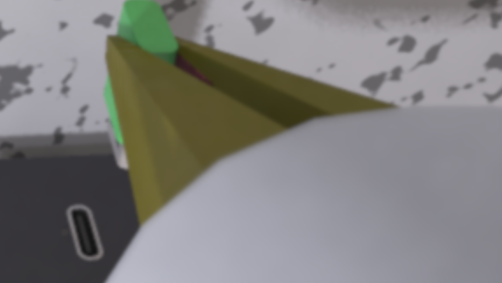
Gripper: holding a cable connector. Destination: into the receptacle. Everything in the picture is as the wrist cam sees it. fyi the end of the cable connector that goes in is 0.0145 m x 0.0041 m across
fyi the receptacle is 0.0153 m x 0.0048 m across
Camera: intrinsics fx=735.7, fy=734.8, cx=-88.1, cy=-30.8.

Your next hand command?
Turn the cable connector 3° anticlockwise, as seen from its tail end. Shift the cable connector 4.8 mm to the left and 2.1 mm toward the viewer. Then guide it straight in.
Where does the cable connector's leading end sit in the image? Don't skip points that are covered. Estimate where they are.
(120, 145)
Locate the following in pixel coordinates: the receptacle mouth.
(84, 231)
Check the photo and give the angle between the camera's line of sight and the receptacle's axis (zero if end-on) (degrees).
38°
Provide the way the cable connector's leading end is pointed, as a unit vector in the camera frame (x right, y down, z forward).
[-0.01, 0.83, 0.56]
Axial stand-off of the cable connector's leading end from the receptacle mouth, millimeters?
32.6 mm
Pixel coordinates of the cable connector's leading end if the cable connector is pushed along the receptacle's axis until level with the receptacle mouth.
(103, 230)
